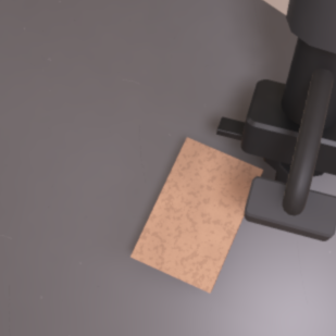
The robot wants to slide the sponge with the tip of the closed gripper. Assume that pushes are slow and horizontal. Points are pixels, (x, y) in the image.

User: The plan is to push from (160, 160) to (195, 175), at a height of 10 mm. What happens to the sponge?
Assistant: It slides, and turns clockwise by about 20° (seen from above).
